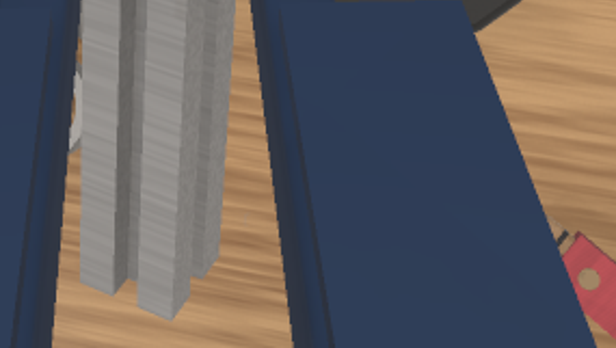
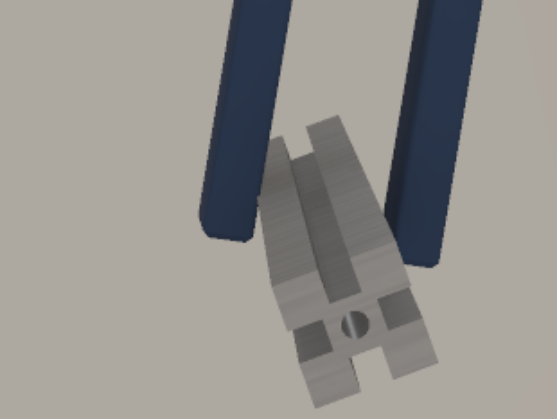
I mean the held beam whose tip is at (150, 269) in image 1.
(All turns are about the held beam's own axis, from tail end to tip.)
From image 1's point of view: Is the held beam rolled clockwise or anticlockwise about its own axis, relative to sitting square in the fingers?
Clockwise

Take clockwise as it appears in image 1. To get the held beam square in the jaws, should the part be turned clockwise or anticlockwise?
Anticlockwise

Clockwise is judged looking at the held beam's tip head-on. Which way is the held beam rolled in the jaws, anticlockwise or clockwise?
Anticlockwise

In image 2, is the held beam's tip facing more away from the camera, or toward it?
Toward
